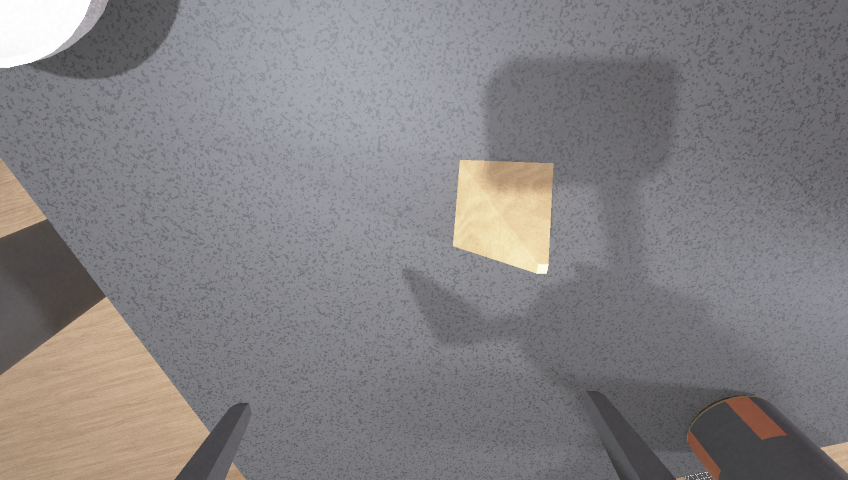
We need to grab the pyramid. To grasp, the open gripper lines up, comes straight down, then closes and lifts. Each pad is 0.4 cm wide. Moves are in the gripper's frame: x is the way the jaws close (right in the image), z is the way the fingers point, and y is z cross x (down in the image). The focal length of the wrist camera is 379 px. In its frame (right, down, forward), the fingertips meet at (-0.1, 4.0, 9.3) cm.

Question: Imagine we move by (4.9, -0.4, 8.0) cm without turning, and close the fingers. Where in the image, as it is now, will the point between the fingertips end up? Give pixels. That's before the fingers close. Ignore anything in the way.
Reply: (528, 244)

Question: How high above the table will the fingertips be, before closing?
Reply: 5.2 cm

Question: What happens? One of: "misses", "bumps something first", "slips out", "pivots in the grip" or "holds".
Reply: holds

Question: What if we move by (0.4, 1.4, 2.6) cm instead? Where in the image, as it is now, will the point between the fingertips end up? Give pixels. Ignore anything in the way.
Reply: (431, 367)

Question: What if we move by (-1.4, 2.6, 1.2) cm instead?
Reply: (373, 437)

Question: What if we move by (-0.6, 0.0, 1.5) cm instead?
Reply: (397, 360)

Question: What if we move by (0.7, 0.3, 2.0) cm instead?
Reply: (441, 354)

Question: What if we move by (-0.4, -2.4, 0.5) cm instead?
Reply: (401, 309)

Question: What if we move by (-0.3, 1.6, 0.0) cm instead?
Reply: (409, 448)

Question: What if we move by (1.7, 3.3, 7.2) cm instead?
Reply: (453, 327)

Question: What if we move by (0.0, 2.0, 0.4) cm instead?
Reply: (420, 444)
